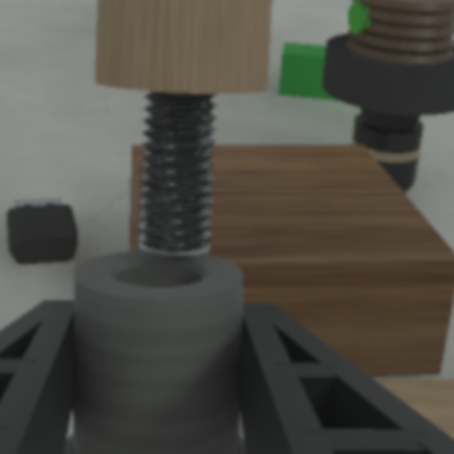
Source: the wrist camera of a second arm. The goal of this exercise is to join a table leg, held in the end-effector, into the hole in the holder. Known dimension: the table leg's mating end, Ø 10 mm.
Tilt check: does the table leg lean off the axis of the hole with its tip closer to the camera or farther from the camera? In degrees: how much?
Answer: Farther, 1°
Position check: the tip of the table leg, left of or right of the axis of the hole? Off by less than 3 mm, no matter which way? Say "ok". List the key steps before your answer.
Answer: Tip at (174, 248), hole at (158, 272)
Gap along the axis ≈ 1.8 mm
Pushed straight in, it lands at (174, 261)
Its miss has a component of 15.2 px right
Scale that way ≈ 7.57 px/mm
Offset = 15.2 / 7.57 = 2.0 mm
Answer: ok
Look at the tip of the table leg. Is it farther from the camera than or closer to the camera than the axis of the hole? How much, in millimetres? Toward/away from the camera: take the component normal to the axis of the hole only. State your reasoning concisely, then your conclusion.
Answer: Tip at (174, 248), hole at (158, 272)
Gap along the axis ≈ 1.8 mm
Pushed straight in, it lands at (174, 261)
Its miss has a component of 11.0 px farther from the camera
Scale that way ≈ 2.15 px/mm
Offset = 11.0 / 2.15 = 5.1 mm
Answer: Farther, 5.1 mm
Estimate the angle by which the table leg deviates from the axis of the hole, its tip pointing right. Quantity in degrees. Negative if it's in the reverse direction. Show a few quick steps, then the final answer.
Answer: Tip at (174, 248)
30 mm back along its center line: (183, 24)
If it were straight, that would be at (178, 24)
The difference has a component of 5.0 px right
At about 7.65 px/mm, that's 5.0 / 7.65 = 0.7 mm
Its rear end leans asin(0.7 / 30) = 1° that way, so its tip points left
Answer: -1
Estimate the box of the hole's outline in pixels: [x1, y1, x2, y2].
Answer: [115, 260, 202, 285]
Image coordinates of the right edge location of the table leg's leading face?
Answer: (209, 249)
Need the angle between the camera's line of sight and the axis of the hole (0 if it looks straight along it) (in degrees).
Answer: 73°
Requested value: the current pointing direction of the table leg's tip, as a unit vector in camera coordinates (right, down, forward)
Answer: [-0.04, 0.99, 0.12]
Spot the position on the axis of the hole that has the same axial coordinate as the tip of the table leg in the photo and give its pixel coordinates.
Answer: (159, 258)
